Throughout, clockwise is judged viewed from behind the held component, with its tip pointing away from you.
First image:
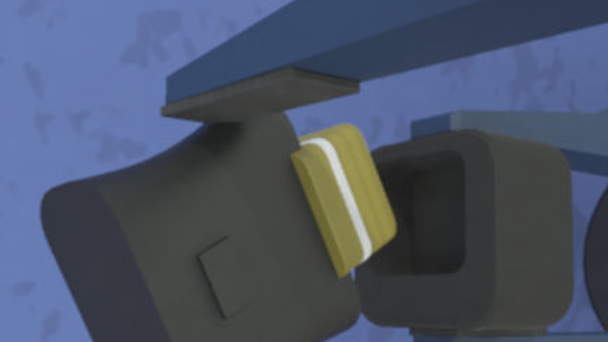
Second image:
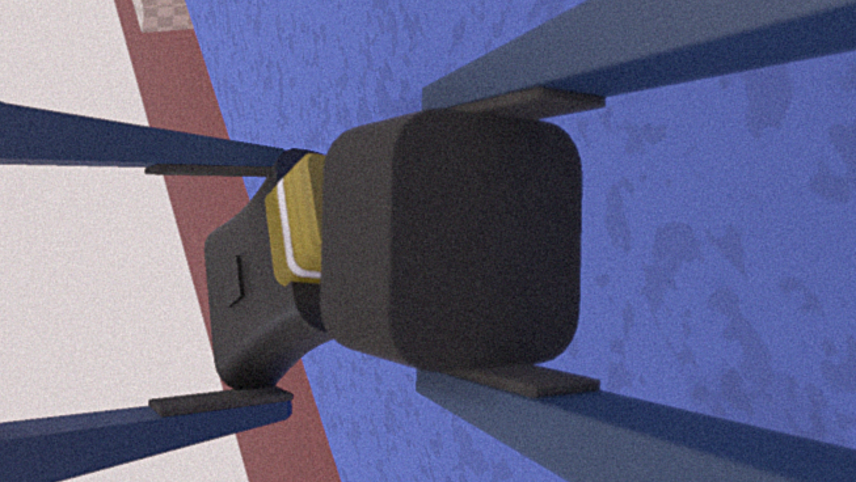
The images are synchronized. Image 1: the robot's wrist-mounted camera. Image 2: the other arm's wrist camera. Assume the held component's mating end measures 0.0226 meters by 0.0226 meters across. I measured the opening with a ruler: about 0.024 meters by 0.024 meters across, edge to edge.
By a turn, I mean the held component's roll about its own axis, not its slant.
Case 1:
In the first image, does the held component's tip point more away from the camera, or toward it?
away
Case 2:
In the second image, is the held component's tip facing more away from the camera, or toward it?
toward
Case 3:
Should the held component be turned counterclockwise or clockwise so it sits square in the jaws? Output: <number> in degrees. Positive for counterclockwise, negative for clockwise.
-8
